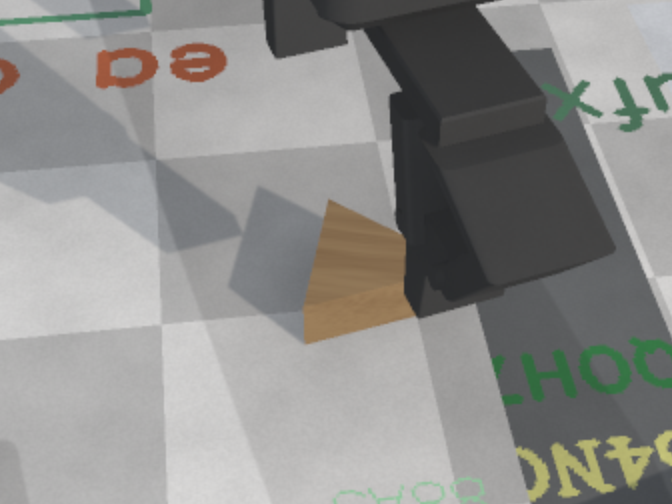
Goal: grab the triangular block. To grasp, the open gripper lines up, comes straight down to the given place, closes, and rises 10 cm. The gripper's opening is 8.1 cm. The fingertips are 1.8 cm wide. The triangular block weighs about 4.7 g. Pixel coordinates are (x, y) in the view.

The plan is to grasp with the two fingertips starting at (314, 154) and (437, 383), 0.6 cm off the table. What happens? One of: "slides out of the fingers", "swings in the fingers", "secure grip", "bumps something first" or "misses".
secure grip
